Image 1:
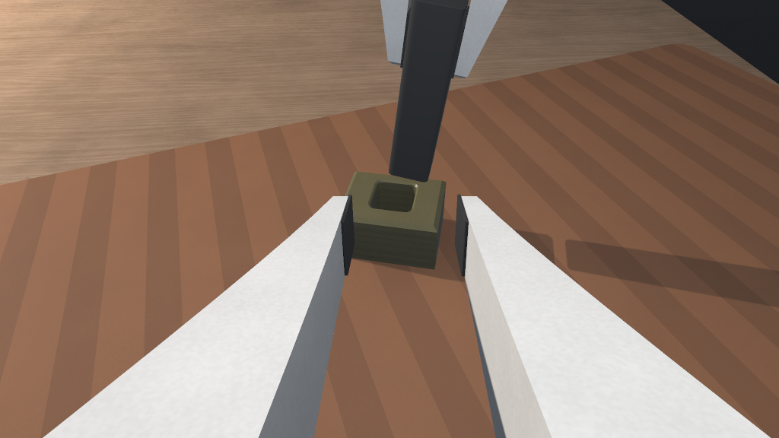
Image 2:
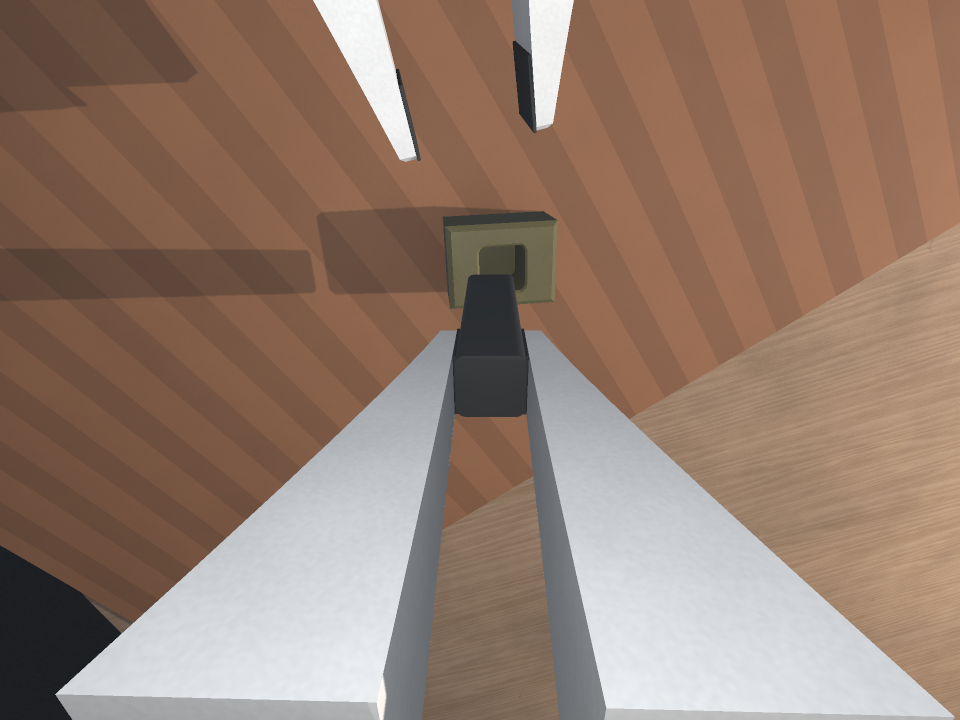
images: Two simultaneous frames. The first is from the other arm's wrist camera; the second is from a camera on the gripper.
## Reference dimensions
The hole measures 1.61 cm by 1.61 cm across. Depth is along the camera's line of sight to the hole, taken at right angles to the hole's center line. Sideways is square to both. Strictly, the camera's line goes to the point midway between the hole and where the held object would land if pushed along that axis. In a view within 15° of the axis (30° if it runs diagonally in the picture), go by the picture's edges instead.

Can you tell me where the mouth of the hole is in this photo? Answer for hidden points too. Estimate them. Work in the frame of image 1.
[393, 195]

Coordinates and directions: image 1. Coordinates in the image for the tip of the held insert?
[411, 166]

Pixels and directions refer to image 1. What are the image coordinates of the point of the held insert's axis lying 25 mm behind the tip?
[421, 109]

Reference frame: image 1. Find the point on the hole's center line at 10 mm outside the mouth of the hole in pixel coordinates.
[393, 174]

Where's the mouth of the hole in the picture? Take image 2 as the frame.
[502, 269]

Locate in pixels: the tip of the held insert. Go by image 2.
[490, 296]

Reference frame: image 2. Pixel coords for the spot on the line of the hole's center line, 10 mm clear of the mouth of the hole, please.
[507, 277]

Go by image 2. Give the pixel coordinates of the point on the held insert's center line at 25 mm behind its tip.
[490, 324]

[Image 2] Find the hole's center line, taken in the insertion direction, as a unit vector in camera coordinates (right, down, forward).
[-0.10, -0.42, 0.90]

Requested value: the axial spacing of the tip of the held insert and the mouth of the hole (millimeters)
10.0

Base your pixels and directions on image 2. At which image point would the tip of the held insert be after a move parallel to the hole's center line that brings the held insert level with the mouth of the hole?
[486, 287]

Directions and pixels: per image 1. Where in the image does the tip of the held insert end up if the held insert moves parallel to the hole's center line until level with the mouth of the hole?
[410, 186]

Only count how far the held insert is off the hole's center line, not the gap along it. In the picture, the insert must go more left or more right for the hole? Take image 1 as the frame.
More left

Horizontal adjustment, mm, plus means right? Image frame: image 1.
-6.7 mm

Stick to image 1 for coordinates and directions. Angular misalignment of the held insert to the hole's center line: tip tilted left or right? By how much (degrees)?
7 deg left

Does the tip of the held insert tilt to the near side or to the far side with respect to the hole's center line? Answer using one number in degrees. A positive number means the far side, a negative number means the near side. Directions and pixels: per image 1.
1

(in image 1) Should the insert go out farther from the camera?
No
